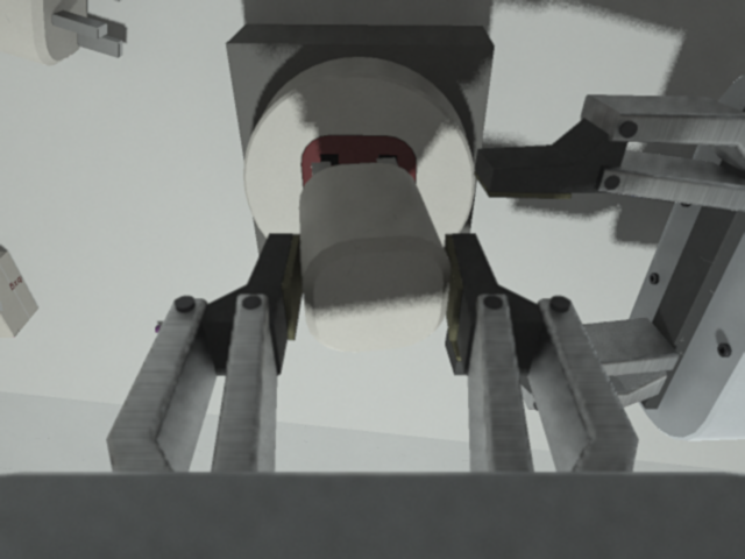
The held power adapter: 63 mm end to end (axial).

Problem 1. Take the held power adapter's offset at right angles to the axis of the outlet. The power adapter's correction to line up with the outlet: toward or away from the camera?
Away
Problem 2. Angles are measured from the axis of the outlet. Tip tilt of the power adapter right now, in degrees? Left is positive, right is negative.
+9°
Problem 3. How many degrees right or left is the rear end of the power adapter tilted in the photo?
9° right.
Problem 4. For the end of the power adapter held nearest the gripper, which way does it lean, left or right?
right
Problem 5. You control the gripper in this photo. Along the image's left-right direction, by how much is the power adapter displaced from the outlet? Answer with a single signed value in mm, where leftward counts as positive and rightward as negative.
+2 mm
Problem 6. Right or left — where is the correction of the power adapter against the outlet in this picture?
Right
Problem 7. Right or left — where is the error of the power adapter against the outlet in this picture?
Left
